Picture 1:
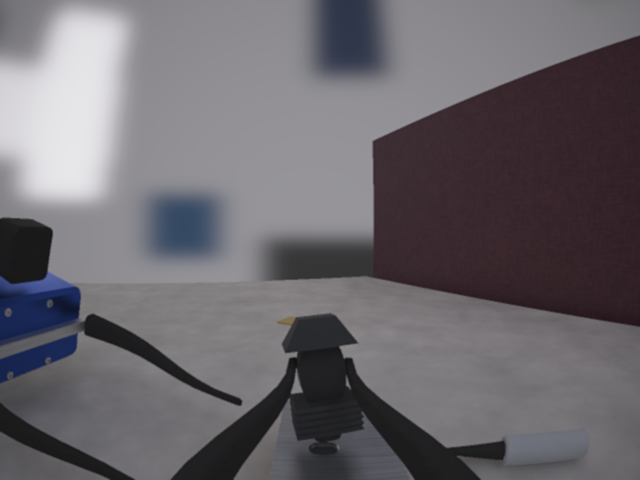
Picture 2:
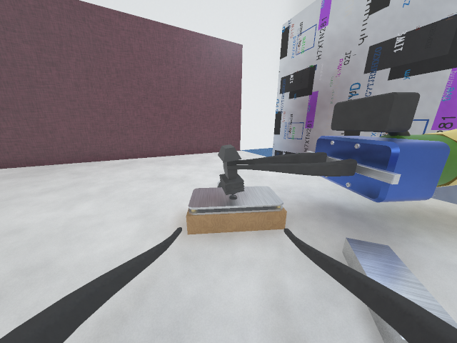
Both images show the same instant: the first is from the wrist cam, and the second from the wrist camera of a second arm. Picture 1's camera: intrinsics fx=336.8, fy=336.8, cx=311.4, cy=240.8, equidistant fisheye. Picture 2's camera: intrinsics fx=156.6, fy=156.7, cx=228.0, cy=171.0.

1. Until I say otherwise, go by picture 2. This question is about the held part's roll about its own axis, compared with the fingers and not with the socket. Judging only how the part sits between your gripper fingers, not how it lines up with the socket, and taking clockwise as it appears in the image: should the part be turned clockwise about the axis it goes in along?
Yes
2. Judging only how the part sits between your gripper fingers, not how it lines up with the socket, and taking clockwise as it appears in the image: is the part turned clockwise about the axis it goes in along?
No
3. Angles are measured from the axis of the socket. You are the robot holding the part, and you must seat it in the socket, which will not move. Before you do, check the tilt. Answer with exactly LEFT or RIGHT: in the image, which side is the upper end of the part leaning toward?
LEFT
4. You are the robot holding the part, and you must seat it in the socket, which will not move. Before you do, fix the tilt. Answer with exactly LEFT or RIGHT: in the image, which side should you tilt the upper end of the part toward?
RIGHT
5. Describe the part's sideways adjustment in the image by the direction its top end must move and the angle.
Right, 5°
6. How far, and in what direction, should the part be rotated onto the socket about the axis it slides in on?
10 degrees clockwise
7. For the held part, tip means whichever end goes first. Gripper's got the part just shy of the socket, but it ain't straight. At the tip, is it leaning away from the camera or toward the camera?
Away
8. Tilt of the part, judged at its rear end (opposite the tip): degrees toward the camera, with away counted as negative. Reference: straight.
7°
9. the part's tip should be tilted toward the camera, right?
yes
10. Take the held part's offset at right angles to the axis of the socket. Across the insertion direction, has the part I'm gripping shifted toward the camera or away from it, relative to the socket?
It has shifted away from the camera.
